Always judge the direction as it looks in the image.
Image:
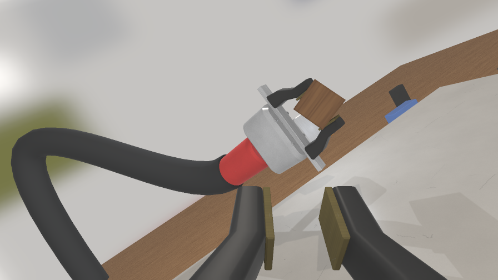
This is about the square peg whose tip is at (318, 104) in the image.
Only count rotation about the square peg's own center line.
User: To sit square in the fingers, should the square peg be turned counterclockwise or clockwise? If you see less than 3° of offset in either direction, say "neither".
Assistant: clockwise
